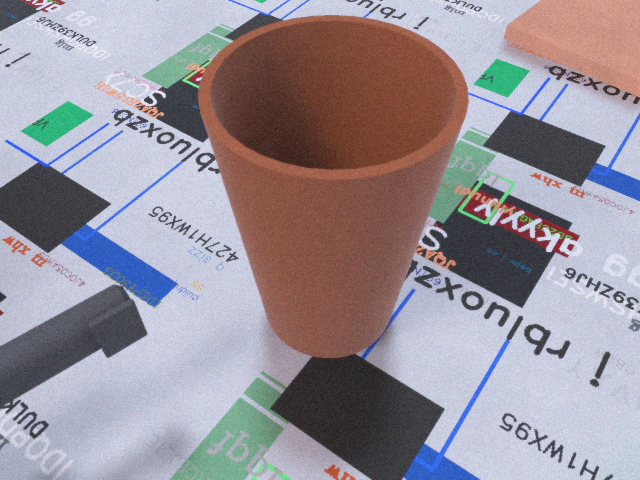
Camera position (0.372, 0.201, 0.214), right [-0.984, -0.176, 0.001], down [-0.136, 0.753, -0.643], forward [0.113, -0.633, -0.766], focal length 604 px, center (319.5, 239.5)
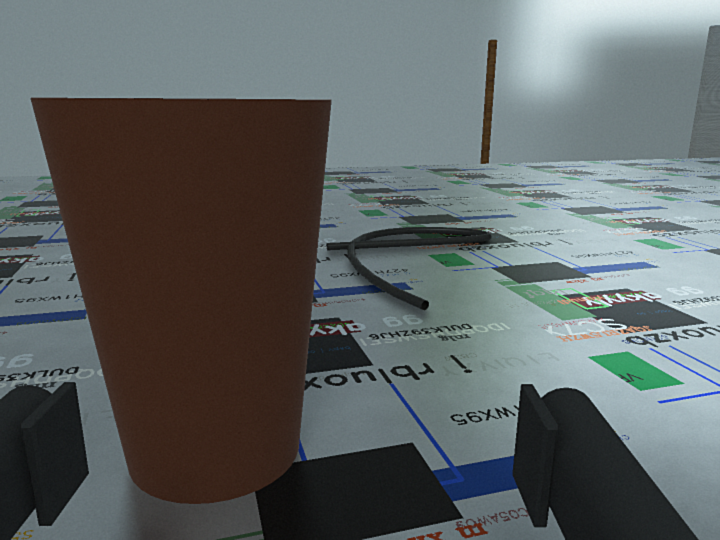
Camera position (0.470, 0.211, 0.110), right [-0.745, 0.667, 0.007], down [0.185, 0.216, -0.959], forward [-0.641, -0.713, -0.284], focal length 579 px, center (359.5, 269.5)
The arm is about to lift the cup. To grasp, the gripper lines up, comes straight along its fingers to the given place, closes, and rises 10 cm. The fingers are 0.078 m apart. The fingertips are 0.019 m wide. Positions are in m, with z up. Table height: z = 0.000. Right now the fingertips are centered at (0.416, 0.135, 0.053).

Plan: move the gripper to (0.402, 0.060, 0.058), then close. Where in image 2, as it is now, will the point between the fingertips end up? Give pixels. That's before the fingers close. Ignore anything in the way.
(184, 288)

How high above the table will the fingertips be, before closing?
0.058 m

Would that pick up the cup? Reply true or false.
true

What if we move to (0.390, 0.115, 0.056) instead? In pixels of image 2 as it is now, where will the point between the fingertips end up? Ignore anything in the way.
(340, 341)

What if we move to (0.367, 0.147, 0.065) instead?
(519, 321)
